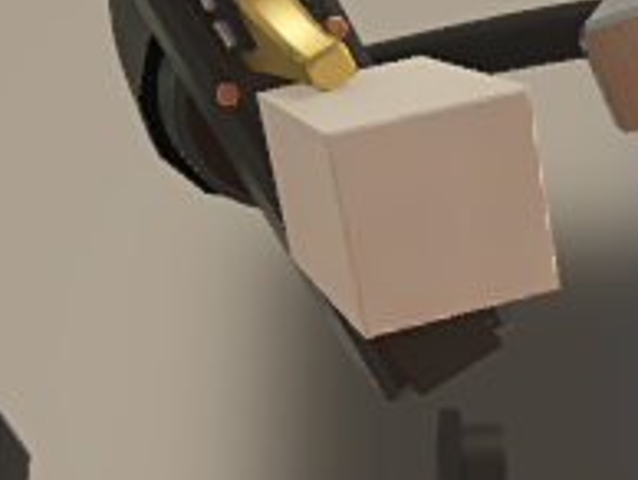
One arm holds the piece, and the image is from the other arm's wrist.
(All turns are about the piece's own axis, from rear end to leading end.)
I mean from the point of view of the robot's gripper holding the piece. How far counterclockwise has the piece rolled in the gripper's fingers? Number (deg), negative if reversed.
19
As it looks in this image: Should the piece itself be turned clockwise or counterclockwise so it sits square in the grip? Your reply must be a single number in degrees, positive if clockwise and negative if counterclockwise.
-19
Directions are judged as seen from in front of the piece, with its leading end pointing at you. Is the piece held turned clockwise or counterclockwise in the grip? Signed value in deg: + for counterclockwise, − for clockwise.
-19
